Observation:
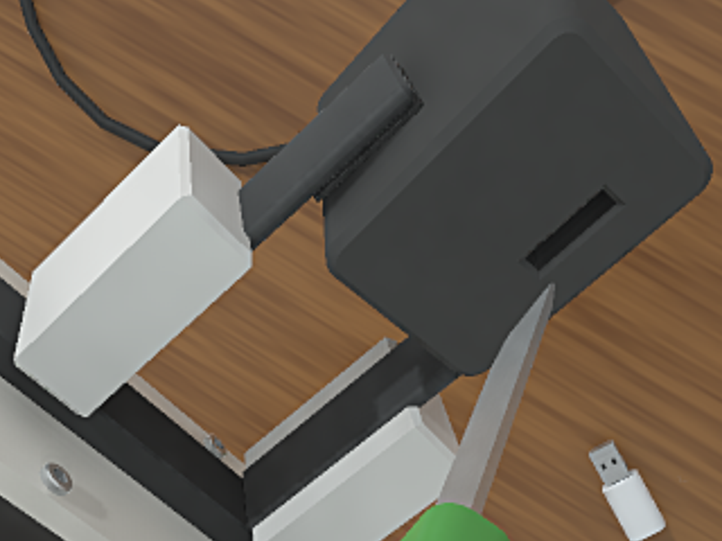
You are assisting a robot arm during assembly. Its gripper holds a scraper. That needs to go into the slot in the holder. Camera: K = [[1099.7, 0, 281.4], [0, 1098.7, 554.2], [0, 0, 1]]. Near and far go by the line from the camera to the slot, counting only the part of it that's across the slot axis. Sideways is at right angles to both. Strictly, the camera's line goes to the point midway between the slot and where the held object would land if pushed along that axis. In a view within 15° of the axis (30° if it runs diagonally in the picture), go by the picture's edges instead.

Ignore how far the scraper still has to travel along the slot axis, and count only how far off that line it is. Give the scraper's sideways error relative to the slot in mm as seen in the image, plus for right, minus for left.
-7 mm

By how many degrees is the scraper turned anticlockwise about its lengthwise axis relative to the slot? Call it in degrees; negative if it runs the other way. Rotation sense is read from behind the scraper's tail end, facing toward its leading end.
13

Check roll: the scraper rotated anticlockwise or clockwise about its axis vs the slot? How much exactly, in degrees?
Anticlockwise, 13°

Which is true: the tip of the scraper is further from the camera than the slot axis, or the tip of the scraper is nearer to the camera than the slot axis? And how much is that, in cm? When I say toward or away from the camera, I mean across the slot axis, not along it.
Further, 0.3 cm

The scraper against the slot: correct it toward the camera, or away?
toward the camera

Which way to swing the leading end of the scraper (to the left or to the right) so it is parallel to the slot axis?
Left

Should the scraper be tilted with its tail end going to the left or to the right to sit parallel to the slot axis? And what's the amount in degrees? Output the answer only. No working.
Right, 14°

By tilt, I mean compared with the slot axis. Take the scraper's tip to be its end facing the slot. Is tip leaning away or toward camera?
away

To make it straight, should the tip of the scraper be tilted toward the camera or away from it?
The tip should be tilted 14° toward the camera.
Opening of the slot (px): (570, 234)
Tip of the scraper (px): (531, 310)
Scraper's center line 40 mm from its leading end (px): (467, 481)
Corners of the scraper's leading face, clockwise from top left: (551, 282), (555, 284), (511, 338), (508, 335)
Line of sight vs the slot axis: 31°
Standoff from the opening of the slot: 0.9 cm
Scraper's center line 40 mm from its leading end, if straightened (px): (596, 529)
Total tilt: 20°
